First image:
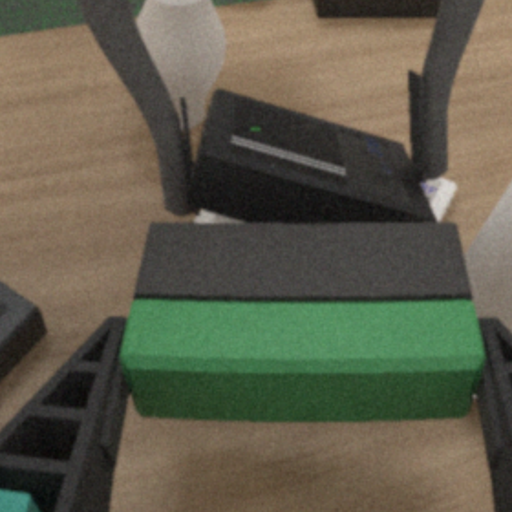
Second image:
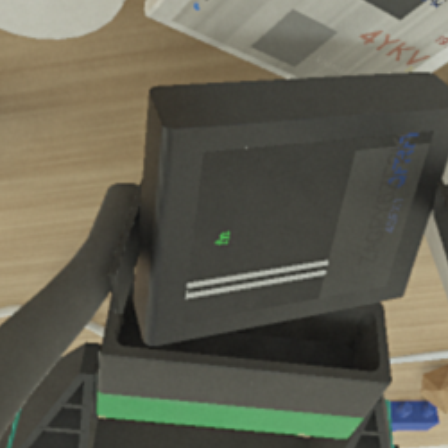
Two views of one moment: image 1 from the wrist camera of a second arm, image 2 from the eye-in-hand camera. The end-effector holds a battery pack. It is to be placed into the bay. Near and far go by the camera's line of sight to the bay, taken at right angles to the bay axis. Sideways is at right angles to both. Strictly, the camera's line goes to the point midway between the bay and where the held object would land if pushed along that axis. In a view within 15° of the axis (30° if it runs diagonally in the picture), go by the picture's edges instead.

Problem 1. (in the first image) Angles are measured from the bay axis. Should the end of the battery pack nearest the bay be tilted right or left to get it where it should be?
left

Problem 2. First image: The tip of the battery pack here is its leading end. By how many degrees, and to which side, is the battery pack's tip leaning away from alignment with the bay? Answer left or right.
3 degrees, right

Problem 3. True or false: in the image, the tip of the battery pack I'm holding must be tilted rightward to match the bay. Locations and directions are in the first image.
False

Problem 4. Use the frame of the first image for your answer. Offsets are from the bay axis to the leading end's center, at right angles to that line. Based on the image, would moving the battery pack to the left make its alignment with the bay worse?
No

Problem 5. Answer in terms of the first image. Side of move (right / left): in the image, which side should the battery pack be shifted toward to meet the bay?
Left

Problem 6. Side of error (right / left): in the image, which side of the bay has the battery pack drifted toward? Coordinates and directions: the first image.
Right

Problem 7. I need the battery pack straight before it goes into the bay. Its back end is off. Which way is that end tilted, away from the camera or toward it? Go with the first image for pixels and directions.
Away from the camera.

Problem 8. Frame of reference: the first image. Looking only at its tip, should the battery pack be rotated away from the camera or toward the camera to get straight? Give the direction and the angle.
Away from the camera, 16°

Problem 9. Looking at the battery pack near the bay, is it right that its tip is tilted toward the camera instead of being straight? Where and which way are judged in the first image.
Yes
